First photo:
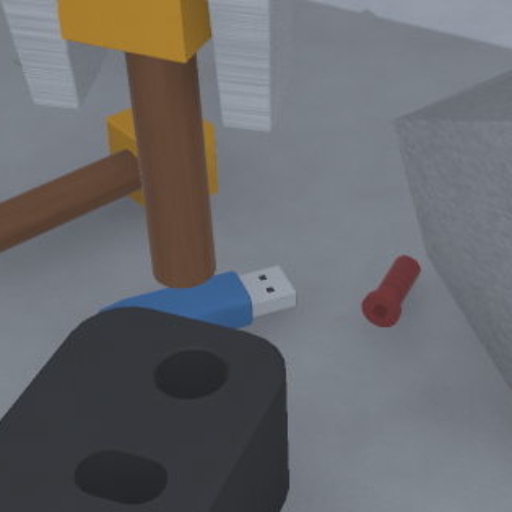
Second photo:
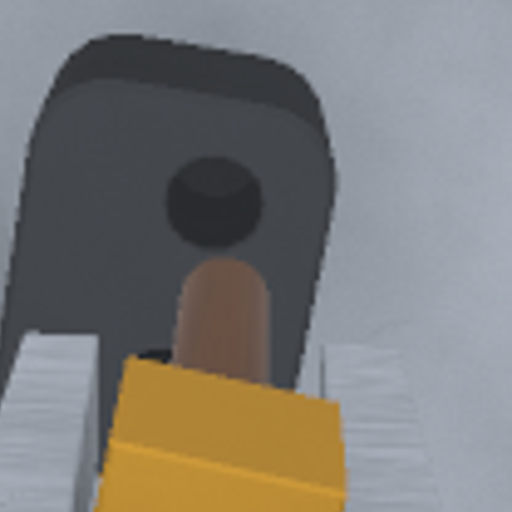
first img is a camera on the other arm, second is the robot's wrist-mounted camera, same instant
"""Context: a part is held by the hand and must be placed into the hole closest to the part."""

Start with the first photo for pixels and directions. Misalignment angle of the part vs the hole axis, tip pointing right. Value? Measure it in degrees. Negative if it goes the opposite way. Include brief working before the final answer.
Tip at x=184, y=268
50 mm back along its center line: x=158, y=29
If it were straight, that would be at x=165, y=29
The difference has a component of 7.2 px left
At about 6.13 px/mm, that's 7.2 / 6.13 = 1.2 mm
Its back end leans asin(1.2 / 50) = 1° that way, so its tip points right
Answer: 1
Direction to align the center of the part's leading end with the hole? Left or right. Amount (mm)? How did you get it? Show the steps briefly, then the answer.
Tip at x=184, y=268, hole at x=191, y=372
Gap along the axis ≈ 29.7 mm
Pushed straight in, it lands at x=194, y=386
Its miss has a component of 1.8 px right
Scale that way ≈ 5.05 px/mm
Offset = 1.8 / 5.05 = 0.4 mm
Answer: 0.4 mm left
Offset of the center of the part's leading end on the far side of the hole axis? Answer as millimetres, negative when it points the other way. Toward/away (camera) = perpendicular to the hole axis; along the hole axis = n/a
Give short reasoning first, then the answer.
The first photo: tip at x=184, y=268, hole at x=191, y=372
The second photo: tip at x=224, y=299, hole at x=214, y=204
Let g be the gap along the axis, d the offset away from the first photo's camera, and s the offset to the right in the first photo
s ≈ 0.4 mm
In the first photo it looks 19.1 mm out along the axis: 0.74 g + 0.67 d = 19.1
In the second photo it looks 12.6 mm out along the axis: 0.3 g - 0.9 d - 0.32 s = 12.6
Solving: g = 29.7 mm, d = -4.3 mm
Answer: -4.3
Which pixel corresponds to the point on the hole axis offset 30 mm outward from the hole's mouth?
x=181, y=253
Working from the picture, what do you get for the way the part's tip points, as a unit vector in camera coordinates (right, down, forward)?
[-0.01, 0.81, 0.59]
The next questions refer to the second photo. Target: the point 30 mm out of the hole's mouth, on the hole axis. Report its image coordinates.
x=211, y=271
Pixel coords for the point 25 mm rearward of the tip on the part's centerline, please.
x=218, y=373
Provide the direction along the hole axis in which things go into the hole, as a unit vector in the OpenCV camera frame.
[0.06, -0.24, 0.97]
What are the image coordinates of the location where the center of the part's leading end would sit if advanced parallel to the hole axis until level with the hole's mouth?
x=225, y=229
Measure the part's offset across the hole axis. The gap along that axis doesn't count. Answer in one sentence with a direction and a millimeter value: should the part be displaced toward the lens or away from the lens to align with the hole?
It should be displaced 3.9 mm toward the lens.
